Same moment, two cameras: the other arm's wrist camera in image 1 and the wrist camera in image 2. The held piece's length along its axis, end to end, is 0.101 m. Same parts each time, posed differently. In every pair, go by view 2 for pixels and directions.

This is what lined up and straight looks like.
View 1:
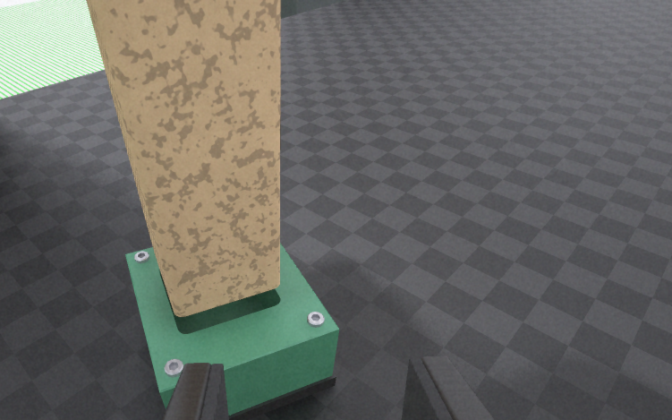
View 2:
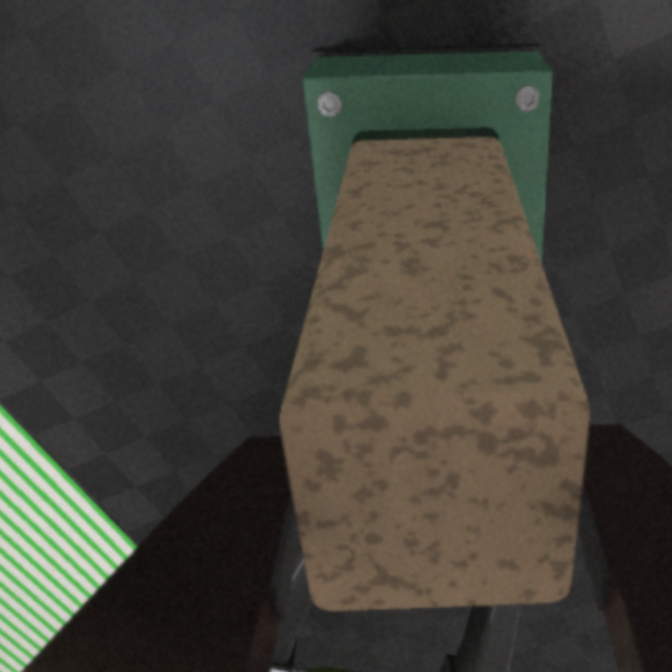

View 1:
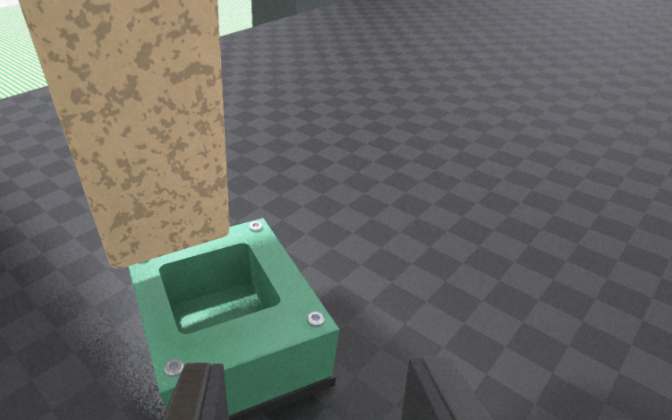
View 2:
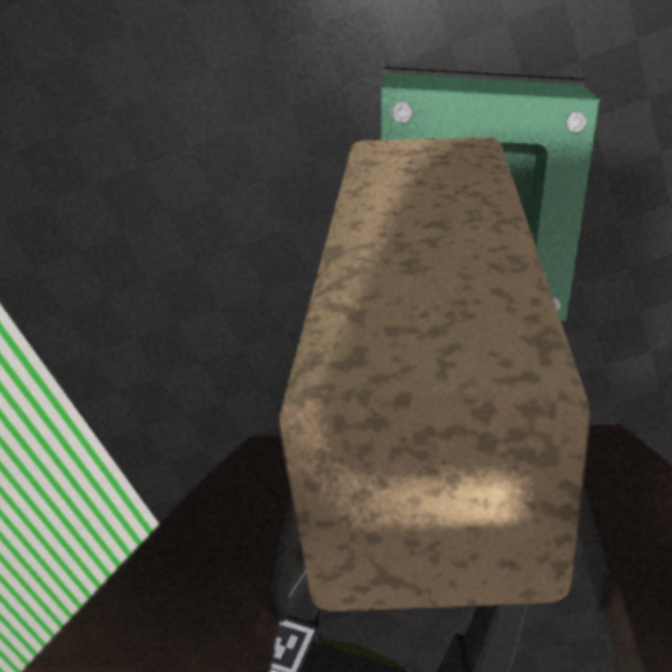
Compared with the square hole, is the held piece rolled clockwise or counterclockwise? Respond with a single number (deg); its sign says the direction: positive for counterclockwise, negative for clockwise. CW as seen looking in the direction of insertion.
4

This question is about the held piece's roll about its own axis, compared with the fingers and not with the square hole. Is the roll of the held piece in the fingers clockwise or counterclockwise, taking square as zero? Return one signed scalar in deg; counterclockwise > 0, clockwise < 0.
0
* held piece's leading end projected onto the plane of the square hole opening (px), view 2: (429, 181)
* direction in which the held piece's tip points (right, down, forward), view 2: [-0.03, -0.55, 0.83]

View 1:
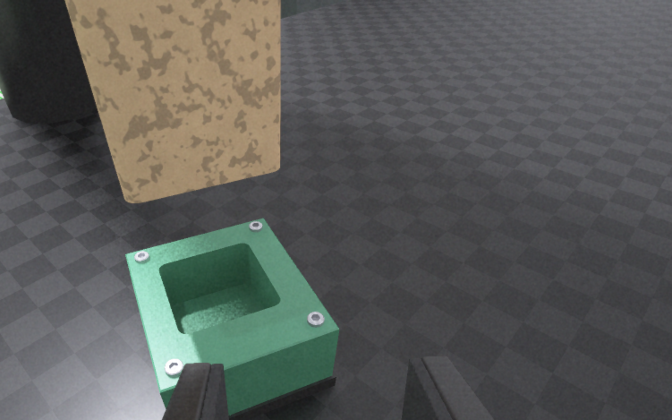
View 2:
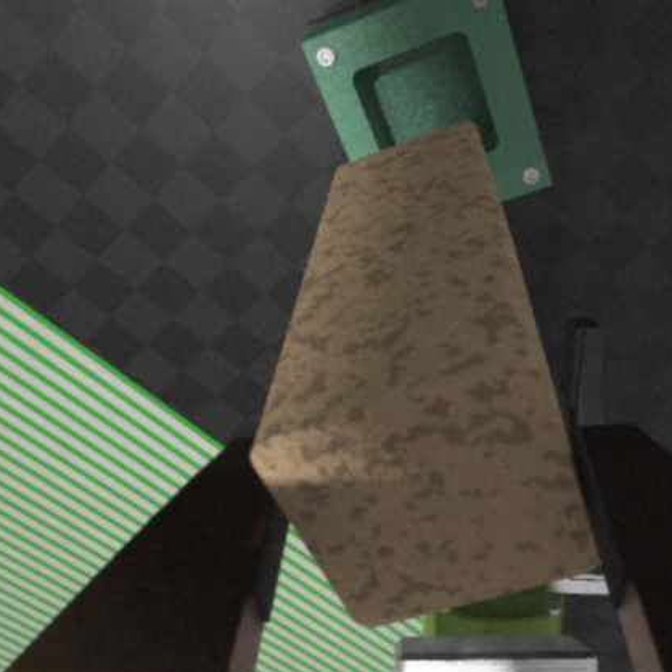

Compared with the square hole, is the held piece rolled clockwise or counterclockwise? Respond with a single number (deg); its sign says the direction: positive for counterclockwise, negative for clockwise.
0

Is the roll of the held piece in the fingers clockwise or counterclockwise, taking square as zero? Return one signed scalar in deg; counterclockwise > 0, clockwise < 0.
18
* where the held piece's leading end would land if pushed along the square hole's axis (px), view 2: (425, 147)
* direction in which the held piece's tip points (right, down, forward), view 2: [-0.03, -0.55, 0.83]

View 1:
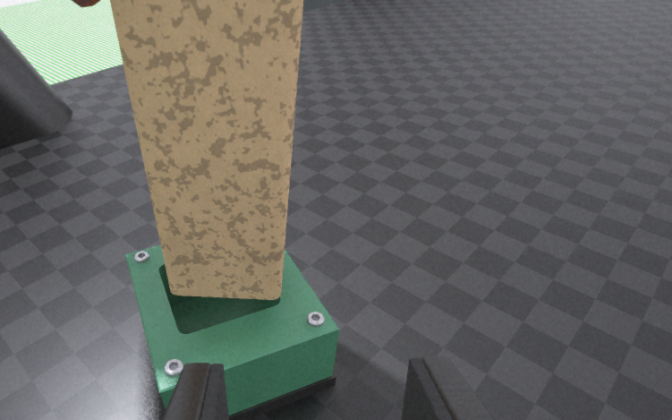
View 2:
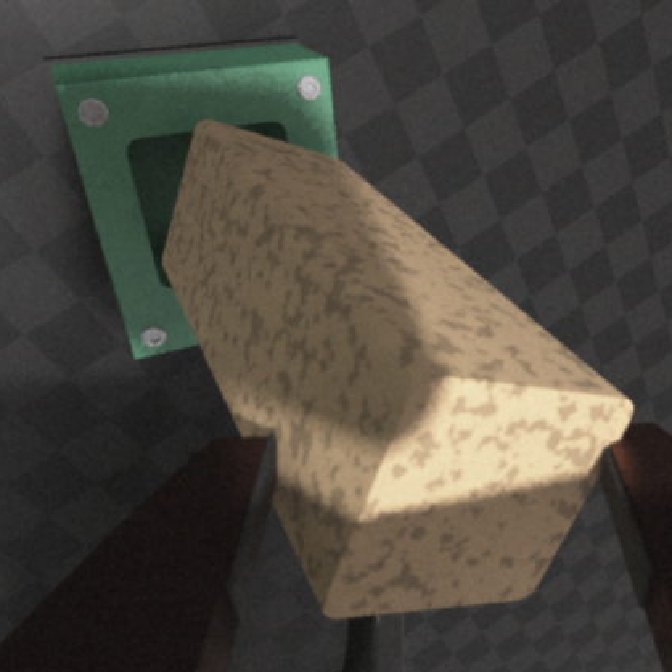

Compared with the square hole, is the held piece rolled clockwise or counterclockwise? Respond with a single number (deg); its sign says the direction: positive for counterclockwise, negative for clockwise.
-25

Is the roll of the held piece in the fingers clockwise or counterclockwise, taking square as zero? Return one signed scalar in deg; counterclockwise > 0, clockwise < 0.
-26
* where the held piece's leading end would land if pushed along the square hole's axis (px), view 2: (246, 202)
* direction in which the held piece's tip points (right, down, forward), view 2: [-0.46, -0.52, 0.72]
